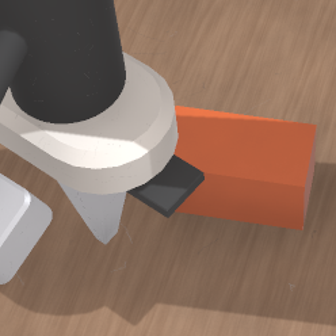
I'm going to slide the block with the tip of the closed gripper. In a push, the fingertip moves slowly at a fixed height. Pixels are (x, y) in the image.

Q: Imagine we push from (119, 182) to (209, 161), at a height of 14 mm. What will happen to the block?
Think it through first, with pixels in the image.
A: In the image, it goes mostly right.
The center of mass is at (239, 168). Projected to the push's height, it's at (239, 174).
The push's line passes above the center of mass.
Pushing right, above the center of mass, turns it clockwise.
Answer: It slides, and turns clockwise by about 15° (seen from above).
